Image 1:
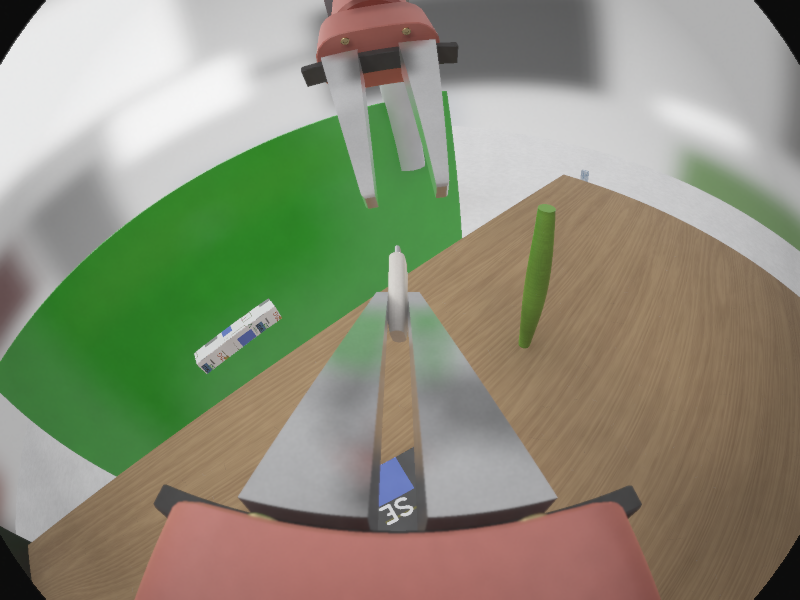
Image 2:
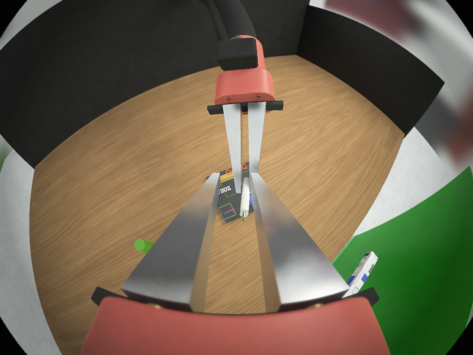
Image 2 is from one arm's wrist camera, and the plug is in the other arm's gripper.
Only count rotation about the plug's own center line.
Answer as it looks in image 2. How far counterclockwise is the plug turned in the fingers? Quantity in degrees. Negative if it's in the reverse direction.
-11
